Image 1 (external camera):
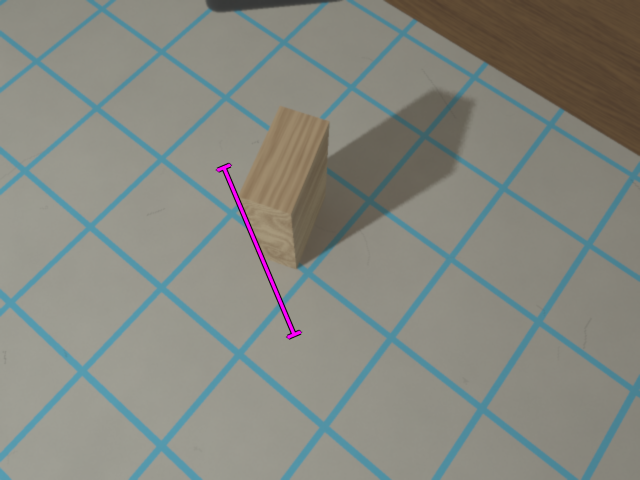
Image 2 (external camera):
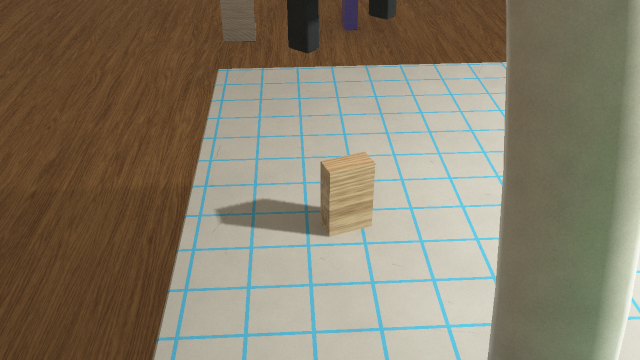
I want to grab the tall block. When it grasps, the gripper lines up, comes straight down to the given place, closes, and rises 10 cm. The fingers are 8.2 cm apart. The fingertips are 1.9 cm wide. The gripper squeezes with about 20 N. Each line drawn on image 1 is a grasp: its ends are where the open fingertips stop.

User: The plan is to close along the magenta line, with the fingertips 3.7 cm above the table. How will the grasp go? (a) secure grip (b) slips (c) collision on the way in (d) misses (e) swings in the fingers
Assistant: b
